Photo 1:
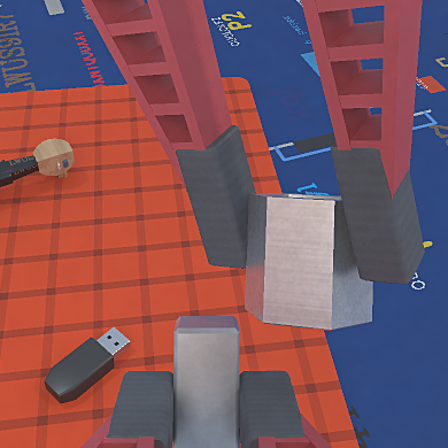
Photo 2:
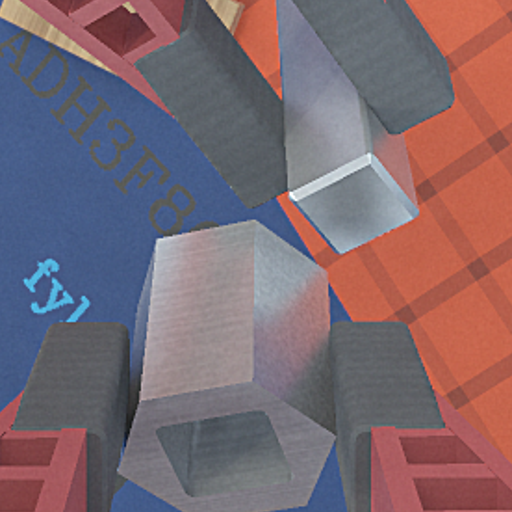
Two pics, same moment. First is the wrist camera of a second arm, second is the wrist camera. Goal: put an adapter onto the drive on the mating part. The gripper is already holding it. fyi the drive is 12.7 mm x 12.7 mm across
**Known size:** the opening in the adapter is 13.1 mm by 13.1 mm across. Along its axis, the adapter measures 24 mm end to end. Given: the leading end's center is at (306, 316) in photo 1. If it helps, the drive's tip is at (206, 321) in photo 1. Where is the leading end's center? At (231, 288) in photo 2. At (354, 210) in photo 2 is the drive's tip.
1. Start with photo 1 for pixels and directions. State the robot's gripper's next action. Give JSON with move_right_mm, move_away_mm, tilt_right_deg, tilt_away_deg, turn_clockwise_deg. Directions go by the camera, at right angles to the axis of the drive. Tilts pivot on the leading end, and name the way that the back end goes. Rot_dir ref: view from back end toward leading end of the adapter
{"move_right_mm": -20.1, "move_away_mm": -3.2, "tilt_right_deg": -2, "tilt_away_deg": 0, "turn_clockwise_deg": -17}
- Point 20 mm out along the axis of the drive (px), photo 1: (207, 220)
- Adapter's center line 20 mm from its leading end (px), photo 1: (309, 216)
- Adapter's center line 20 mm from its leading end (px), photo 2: (226, 423)
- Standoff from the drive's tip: 0.6 mm
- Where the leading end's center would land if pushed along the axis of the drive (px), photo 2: (231, 284)
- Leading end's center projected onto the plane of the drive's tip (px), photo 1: (306, 319)
